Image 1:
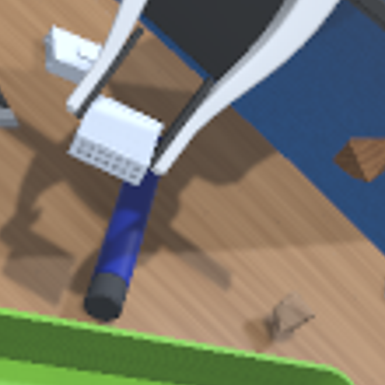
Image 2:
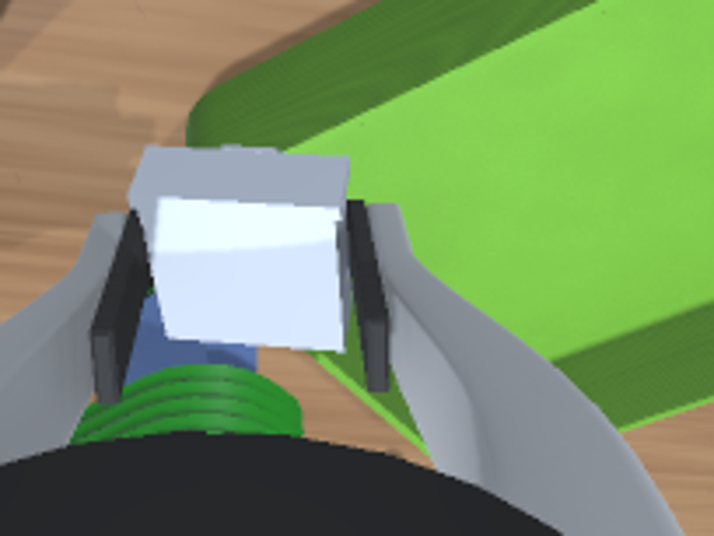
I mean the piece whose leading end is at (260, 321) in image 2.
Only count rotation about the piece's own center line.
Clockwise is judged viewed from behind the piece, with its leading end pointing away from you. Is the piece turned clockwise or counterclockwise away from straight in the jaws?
clockwise
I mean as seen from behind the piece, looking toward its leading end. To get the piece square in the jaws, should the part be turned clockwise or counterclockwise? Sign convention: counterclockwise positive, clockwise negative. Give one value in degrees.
10.9
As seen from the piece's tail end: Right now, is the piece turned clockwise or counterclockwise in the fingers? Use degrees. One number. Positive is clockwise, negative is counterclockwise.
10.9
